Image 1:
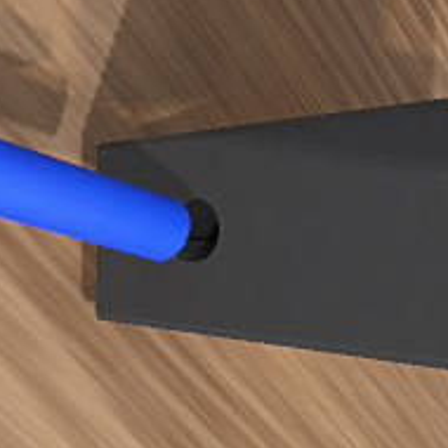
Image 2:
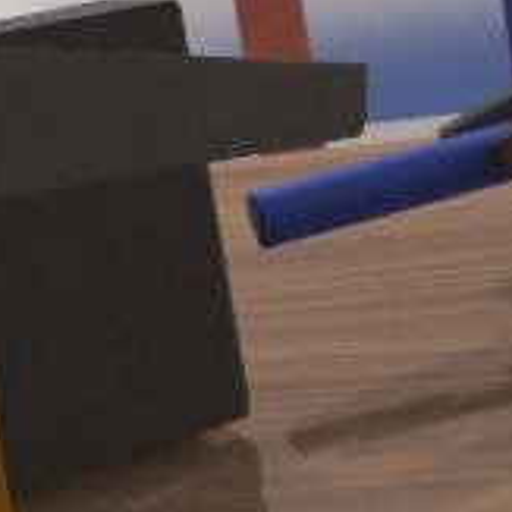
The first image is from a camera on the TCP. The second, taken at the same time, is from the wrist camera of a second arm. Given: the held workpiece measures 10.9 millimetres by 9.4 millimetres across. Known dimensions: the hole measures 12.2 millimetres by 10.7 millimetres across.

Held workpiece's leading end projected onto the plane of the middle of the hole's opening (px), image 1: [224, 229]
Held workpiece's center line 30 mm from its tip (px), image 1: [9, 181]
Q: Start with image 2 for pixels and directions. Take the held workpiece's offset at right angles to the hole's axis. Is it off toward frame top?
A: Yes
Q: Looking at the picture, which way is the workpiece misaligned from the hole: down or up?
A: Up
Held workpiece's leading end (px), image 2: [253, 216]
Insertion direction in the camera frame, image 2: [-0.88, 0.22, -0.43]
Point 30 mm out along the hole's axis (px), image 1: [45, 229]
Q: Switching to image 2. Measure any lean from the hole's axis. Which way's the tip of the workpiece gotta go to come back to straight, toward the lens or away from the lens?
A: Toward
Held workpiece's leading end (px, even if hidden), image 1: [165, 229]
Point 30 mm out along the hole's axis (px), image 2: [339, 226]
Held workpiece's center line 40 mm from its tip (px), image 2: [454, 162]
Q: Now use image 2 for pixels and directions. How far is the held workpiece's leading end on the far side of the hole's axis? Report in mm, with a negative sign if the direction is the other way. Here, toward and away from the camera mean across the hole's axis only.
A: -1.6
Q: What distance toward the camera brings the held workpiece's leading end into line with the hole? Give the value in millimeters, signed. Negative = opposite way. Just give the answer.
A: -1.6
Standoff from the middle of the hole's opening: 12.8 mm
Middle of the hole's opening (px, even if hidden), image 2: [195, 267]
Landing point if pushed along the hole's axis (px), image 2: [189, 234]
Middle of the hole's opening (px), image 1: [191, 230]
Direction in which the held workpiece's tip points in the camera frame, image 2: [-0.94, 0.24, -0.23]
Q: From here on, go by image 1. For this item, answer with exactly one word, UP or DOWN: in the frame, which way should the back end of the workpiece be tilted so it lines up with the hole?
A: DOWN
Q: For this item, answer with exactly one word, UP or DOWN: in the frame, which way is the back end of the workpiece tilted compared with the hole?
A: UP
